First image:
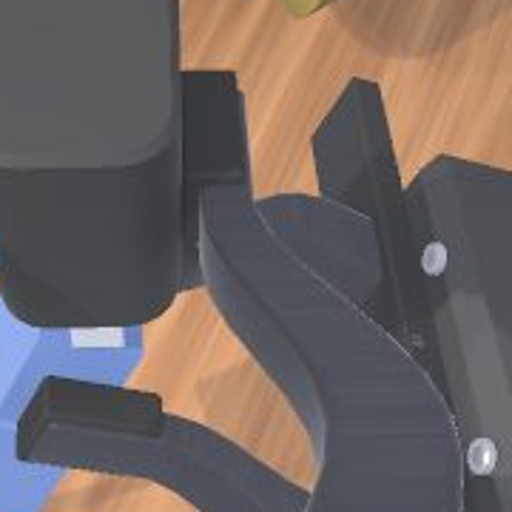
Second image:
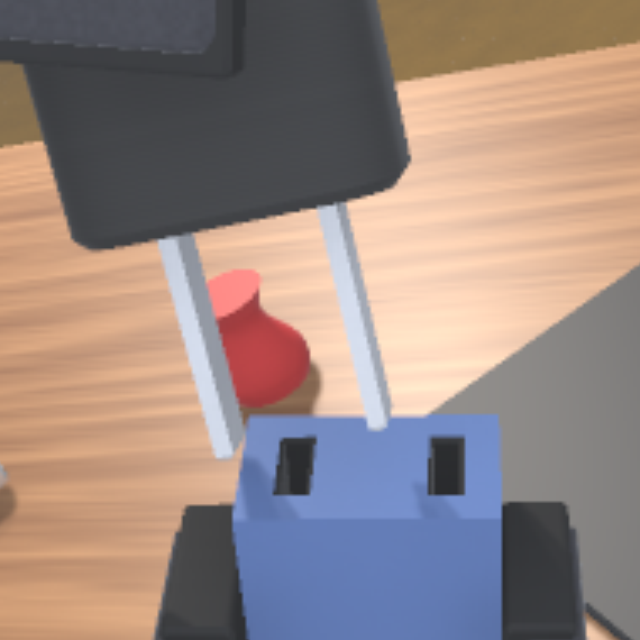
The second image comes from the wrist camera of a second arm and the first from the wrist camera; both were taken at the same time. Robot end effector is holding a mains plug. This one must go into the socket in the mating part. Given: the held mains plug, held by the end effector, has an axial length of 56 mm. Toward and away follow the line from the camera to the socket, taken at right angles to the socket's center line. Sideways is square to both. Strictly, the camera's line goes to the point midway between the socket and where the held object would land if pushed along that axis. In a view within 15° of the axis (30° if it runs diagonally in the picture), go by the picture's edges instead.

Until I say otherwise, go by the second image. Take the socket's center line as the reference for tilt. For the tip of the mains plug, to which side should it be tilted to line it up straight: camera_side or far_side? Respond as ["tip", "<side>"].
["tip", "far_side"]
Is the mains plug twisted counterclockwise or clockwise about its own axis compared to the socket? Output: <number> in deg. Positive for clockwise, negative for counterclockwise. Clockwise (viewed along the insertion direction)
-1
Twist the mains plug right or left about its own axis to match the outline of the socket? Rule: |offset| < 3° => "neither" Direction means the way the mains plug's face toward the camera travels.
neither
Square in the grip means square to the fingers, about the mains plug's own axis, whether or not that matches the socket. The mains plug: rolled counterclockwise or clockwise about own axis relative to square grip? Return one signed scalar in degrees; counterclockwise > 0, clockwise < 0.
0
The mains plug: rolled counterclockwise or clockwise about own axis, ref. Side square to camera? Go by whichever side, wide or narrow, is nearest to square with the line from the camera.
clockwise
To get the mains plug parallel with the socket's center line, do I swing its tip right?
no
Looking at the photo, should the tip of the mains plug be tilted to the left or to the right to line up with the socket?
To the left.
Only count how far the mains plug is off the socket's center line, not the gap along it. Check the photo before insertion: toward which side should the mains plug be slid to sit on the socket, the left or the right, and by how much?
The right, 5.1 mm
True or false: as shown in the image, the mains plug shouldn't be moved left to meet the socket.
True
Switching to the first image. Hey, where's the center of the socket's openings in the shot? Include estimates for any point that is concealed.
[91, 277]
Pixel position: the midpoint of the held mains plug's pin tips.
[98, 295]
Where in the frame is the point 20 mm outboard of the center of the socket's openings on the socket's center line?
[146, 182]
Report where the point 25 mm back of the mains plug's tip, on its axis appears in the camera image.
[88, 201]
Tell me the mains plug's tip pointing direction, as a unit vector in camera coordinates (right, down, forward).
[-0.03, 0.56, 0.83]
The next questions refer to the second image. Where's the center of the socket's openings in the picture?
[371, 465]
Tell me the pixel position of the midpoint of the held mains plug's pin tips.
[306, 436]
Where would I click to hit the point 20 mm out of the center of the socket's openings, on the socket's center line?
[358, 258]
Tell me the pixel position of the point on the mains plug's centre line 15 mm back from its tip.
[262, 257]
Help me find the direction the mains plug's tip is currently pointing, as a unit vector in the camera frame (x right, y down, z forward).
[0.19, 0.93, 0.32]
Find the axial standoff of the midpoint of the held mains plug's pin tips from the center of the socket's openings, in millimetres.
3.0 mm
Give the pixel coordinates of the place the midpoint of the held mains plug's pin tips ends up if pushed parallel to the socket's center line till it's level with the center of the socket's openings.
[309, 464]
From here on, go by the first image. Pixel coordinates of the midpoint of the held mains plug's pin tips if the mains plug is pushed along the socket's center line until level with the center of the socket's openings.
[90, 309]
